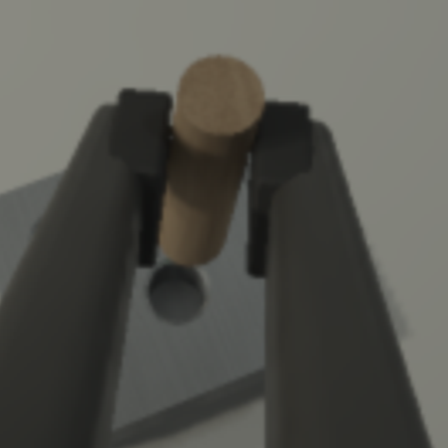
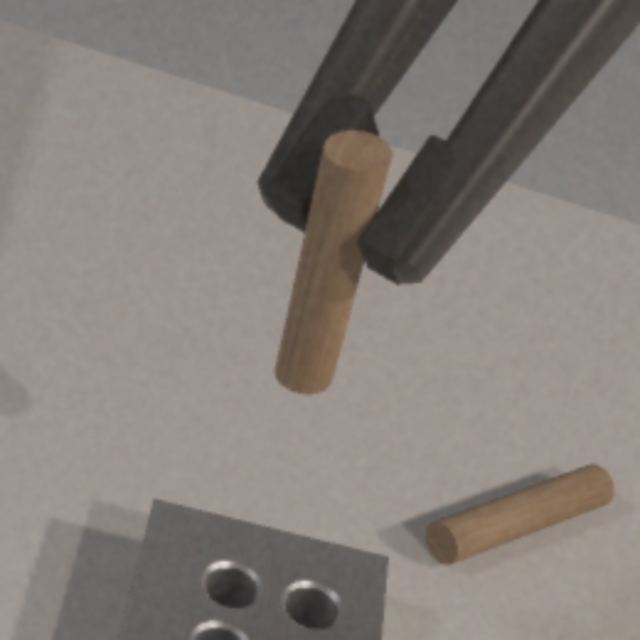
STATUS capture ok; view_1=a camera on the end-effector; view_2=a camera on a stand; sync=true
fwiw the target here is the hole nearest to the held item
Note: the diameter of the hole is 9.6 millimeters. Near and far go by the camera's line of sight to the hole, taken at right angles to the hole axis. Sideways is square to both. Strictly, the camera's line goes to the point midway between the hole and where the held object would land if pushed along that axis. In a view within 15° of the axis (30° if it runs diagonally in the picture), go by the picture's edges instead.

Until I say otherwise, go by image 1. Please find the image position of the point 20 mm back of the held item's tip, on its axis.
[204, 173]
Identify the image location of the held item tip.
[191, 232]
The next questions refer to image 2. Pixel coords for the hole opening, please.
[232, 584]
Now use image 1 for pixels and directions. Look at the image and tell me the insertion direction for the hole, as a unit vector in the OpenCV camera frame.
[-0.02, 0.48, 0.88]
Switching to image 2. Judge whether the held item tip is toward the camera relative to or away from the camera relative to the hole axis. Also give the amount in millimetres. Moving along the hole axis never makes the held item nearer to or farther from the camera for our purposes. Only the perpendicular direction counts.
4 mm away
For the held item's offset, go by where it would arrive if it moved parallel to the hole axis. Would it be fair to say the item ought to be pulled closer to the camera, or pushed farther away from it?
pulled
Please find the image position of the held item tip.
[303, 374]
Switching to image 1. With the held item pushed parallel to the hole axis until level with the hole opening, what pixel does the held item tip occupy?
[182, 313]
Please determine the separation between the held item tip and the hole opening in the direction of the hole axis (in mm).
48
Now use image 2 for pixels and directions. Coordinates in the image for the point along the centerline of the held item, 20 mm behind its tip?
[327, 275]
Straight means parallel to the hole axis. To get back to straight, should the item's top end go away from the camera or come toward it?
Away
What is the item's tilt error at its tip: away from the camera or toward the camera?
The tip is off by 3° away from the camera.
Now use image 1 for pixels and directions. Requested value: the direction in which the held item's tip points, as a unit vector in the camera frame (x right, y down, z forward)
[-0.06, 0.54, 0.84]
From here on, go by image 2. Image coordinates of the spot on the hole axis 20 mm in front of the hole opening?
[257, 510]
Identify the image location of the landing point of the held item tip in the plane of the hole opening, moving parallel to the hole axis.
[237, 570]
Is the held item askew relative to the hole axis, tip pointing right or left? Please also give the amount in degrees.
4° right
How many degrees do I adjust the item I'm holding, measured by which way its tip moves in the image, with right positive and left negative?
-4°
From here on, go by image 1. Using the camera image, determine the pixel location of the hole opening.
[176, 290]
